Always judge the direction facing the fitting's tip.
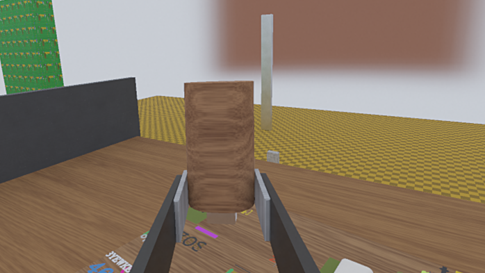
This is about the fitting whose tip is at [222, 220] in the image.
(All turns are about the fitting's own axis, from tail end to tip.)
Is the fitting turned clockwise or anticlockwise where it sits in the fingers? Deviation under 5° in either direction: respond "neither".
Anticlockwise
